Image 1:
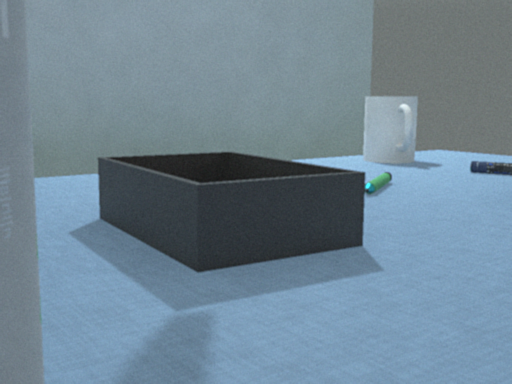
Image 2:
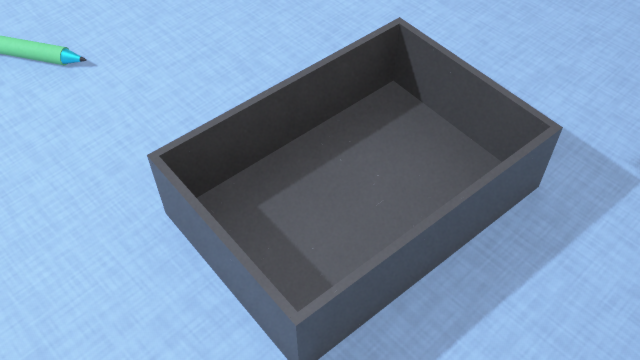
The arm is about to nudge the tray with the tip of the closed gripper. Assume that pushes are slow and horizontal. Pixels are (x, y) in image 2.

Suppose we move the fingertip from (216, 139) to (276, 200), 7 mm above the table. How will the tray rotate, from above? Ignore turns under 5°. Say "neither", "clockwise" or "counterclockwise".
counterclockwise
